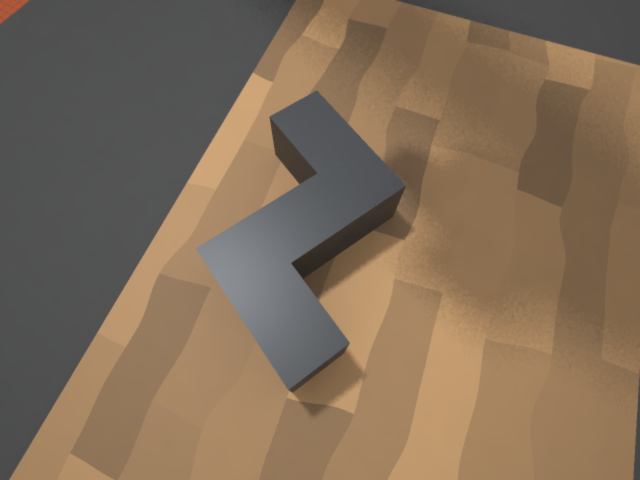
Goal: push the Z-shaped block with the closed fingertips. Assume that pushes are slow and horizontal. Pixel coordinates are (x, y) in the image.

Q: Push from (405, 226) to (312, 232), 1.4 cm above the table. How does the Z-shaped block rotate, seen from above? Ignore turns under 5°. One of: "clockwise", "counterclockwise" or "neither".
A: counterclockwise
